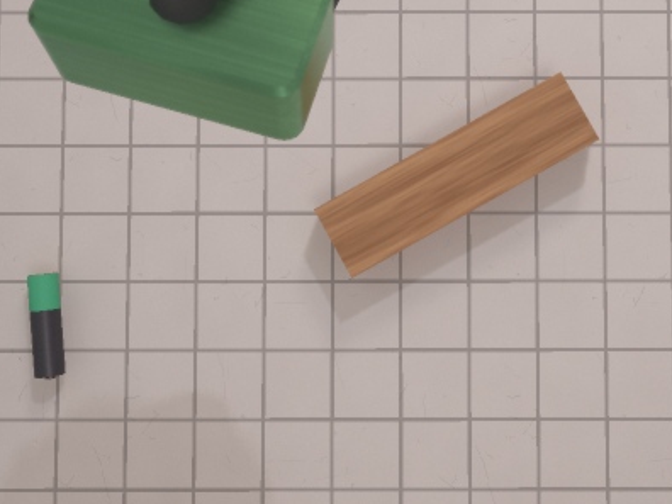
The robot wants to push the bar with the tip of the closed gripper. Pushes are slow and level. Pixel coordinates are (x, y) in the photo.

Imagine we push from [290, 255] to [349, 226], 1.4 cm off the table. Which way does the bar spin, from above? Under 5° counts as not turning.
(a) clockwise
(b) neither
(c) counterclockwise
b
